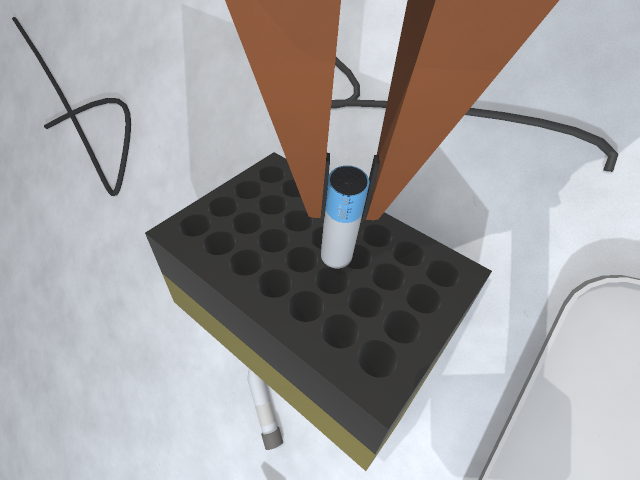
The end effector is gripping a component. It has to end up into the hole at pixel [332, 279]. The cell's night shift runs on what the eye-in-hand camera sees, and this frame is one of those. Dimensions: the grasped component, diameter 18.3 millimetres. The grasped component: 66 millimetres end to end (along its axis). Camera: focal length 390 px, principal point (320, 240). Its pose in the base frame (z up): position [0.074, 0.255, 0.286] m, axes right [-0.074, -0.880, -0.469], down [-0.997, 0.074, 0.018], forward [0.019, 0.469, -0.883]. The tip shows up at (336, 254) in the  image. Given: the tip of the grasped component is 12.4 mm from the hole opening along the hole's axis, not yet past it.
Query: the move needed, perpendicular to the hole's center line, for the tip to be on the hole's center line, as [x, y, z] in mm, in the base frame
[-6.4, -0.7, 6.2]

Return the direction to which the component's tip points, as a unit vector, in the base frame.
[-0.51, 0.48, -0.71]

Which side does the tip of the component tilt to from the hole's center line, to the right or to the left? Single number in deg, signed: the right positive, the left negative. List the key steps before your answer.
Tip at (336, 254)
50 mm back along its center line: (345, 201)
If it were straight, that would be at (344, 188)
The difference has a component of 2.7 px to the right
At about 2.1 px/mm, that's 2.7 / 2.1 = 1.3 mm
Its back end leans asin(1.3 / 50) = 1° that way, so its tip points to the left
Answer: -1

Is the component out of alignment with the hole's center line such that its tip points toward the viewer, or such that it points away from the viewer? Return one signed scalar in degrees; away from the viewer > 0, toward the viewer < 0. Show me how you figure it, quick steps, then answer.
If it were straight, the component would be seen about 40° from end-on
It's seen about 31° from end-on
Its back end leans 40 - 31 = 9° toward the viewer, so its tip points away from the viewer
Answer: 9

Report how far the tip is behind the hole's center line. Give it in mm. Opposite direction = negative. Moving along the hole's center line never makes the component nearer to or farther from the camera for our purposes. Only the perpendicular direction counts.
8.9

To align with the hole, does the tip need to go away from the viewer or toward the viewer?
Toward

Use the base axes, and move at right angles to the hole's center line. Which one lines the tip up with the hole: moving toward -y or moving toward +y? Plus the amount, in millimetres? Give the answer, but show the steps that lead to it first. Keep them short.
Move to the right ≈ -0.9 mm, along [-0.18, -0.89, -0.42]
Move away from the viewer ≈ -8.9 mm, along [0.73, 0.16, -0.66]
y: -0.9 × -0.89 + -8.9 × 0.16 = -0.6 mm
Answer: 0.6 mm -y
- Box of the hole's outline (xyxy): [315, 266, 349, 293]
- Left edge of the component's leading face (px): (320, 252)
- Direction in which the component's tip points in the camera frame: [-0.05, 0.53, 0.84]
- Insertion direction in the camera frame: [-0.04, 0.67, 0.74]
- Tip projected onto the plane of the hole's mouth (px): (335, 268)
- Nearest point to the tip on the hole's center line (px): (333, 266)
